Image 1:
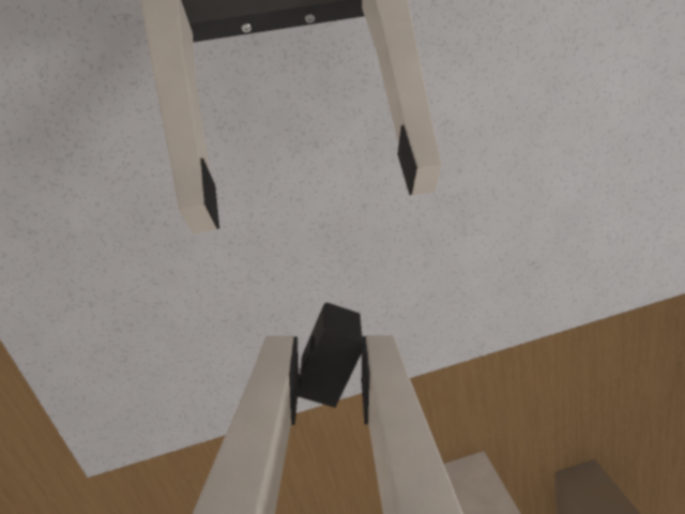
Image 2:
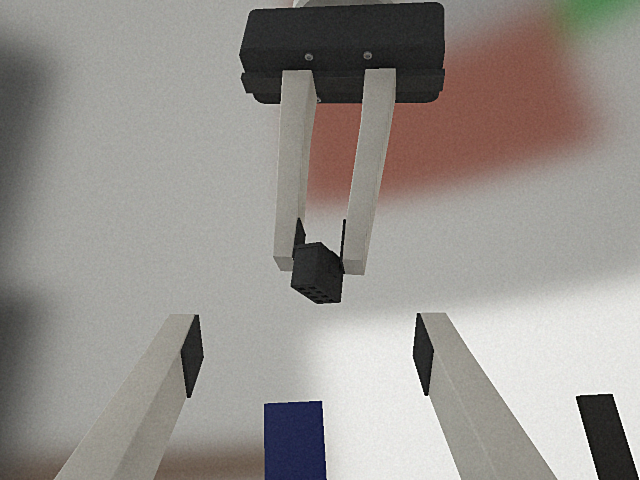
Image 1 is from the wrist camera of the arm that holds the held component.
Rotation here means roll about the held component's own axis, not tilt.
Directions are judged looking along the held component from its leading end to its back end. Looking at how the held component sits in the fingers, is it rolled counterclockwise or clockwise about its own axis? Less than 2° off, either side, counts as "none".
Counterclockwise
